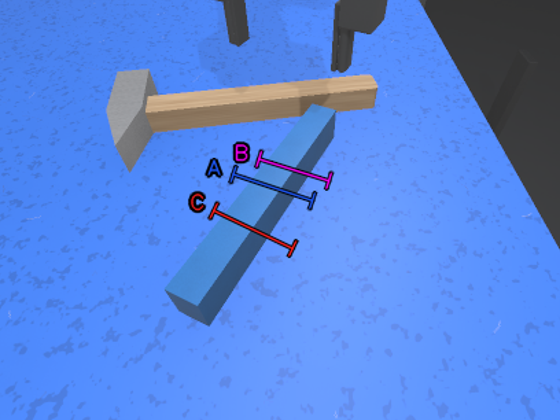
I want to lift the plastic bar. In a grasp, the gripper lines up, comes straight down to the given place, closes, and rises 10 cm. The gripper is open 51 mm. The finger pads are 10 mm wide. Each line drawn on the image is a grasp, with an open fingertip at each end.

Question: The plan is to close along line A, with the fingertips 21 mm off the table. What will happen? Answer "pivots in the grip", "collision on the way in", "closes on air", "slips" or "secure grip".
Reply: secure grip
